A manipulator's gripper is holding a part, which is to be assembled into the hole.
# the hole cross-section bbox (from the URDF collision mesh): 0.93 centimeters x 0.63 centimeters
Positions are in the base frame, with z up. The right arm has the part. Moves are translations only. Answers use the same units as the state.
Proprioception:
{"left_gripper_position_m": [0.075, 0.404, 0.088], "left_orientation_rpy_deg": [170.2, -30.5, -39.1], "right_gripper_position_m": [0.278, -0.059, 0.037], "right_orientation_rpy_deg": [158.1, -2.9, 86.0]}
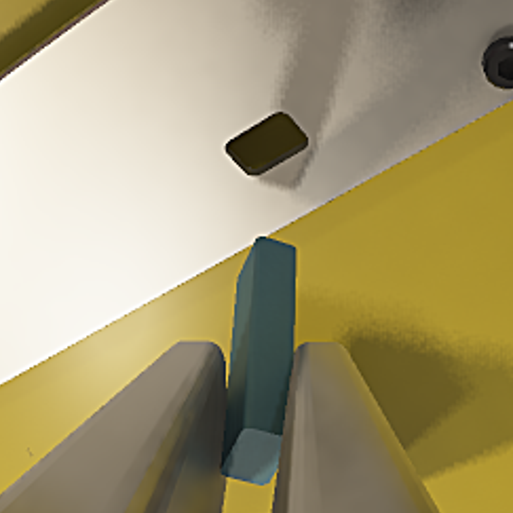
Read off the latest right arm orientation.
[158.1, -2.9, 86.0]
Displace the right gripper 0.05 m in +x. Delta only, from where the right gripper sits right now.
[0.050, 0.000, 0.000]
